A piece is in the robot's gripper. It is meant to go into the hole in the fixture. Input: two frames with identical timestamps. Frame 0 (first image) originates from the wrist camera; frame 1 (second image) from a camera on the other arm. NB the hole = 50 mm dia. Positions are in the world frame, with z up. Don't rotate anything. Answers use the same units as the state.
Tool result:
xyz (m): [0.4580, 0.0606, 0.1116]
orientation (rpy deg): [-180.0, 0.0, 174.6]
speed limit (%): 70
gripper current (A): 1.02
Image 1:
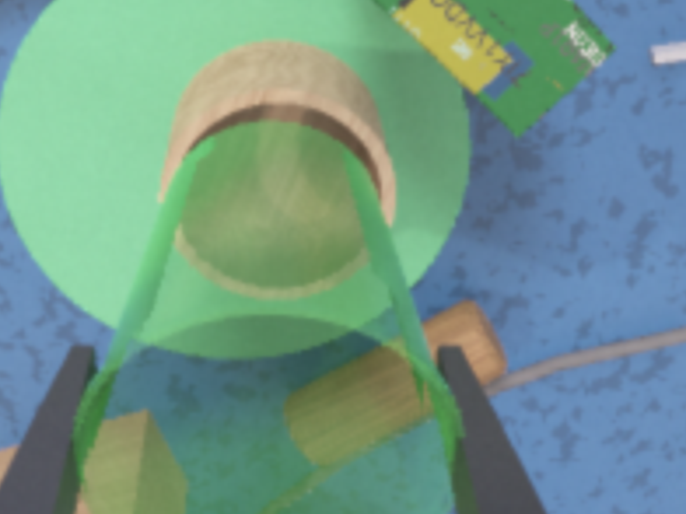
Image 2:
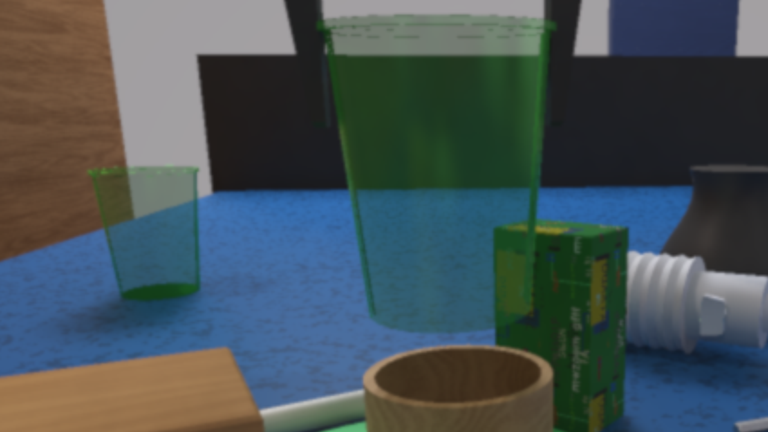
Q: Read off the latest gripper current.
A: 1.02 A
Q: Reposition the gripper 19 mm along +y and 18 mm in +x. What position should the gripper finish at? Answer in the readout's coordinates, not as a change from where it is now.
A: [0.4760, 0.0796, 0.1116]
